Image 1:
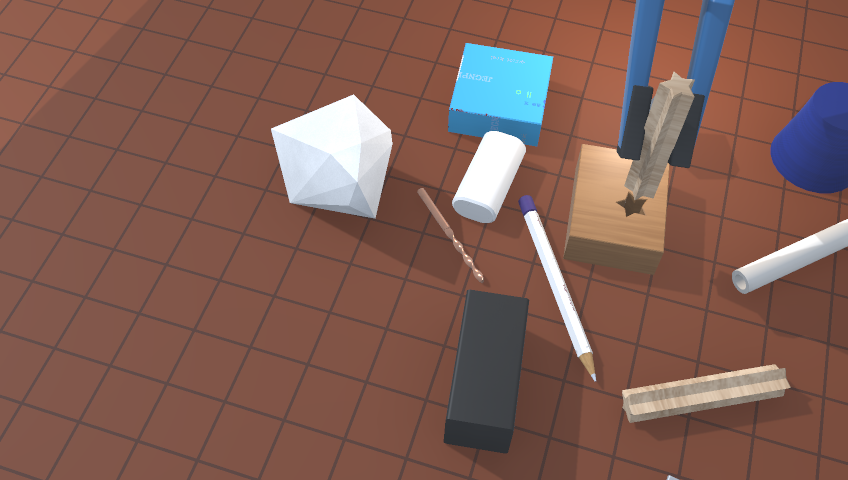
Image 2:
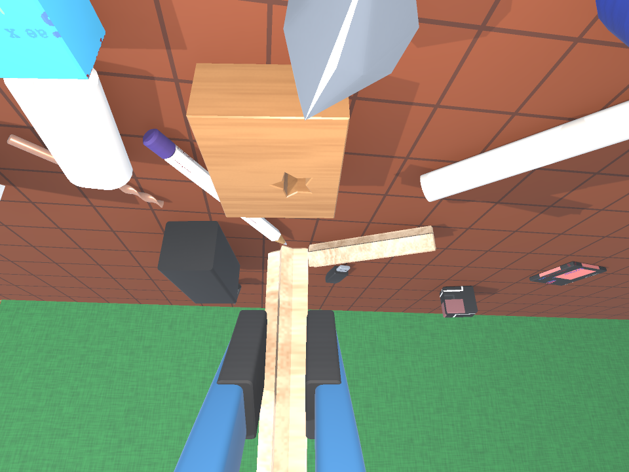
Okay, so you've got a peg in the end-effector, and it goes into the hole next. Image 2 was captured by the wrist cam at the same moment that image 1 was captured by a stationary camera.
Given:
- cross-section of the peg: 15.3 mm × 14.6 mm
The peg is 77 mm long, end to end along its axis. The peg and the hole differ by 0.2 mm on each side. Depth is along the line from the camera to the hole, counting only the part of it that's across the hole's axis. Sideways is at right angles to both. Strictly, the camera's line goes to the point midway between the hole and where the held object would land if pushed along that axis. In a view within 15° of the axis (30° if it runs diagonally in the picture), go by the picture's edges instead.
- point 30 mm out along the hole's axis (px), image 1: (645, 169)
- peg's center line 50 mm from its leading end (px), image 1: (664, 125)
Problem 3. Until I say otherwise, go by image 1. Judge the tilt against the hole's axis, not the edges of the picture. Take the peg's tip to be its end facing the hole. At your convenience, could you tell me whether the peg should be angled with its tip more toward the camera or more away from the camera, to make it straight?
Toward
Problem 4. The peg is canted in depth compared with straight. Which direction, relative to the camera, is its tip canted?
Away from the camera
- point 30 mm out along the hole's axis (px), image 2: (291, 260)
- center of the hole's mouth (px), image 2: (293, 185)
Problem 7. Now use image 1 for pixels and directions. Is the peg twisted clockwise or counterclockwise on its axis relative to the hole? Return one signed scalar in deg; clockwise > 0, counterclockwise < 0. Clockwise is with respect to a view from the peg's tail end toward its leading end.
-1
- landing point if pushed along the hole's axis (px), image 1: (630, 216)
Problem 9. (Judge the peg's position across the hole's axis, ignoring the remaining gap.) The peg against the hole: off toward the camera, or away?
toward the camera
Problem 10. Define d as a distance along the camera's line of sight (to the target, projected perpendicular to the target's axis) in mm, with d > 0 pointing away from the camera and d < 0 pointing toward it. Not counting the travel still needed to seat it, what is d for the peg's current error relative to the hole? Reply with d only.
-7.6
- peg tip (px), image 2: (290, 251)
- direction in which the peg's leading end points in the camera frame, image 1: [0.00, 0.51, 0.86]
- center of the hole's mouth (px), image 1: (632, 205)
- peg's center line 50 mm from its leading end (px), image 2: (286, 402)
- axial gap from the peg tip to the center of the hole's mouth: 23.6 mm
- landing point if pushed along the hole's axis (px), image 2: (291, 196)
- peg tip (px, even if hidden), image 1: (640, 189)
